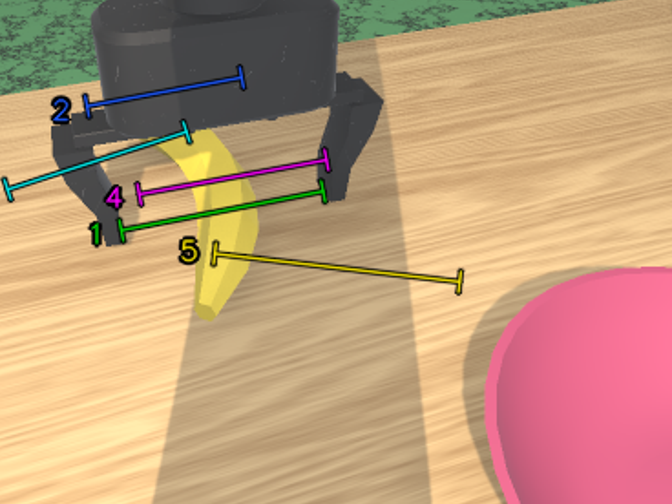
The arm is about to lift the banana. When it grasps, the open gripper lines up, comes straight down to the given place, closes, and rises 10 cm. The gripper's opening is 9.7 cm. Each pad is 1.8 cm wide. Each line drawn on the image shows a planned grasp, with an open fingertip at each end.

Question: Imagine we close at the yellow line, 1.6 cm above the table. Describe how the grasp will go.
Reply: A finger hits the banana on the way in.
